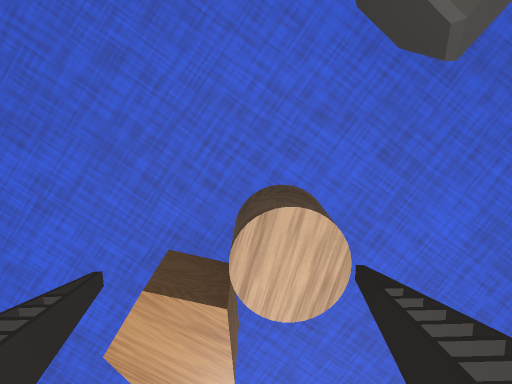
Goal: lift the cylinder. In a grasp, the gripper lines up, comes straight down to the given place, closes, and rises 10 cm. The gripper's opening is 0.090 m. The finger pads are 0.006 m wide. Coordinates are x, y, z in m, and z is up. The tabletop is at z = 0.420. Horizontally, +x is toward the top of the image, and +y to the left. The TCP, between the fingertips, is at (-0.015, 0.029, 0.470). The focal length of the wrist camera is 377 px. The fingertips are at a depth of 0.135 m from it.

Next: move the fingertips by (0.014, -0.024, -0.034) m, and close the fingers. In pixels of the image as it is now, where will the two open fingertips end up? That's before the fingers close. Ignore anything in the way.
(186, 215) and (391, 210)

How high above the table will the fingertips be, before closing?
0.015 m

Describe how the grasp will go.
It's held firmly, and lifts cleanly.

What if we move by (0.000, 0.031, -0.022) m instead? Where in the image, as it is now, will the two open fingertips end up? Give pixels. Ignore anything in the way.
(49, 256) and (267, 250)

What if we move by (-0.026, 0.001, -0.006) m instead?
(110, 334) and (344, 328)

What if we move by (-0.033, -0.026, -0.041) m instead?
(195, 307) and (382, 303)

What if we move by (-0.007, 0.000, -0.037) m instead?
(135, 257) and (333, 253)

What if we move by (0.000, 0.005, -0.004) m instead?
(94, 274) and (340, 268)

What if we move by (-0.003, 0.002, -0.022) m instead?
(120, 262) and (337, 257)

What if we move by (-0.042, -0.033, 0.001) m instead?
(200, 383) and (439, 377)

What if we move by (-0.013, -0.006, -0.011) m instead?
(131, 297) and (361, 291)
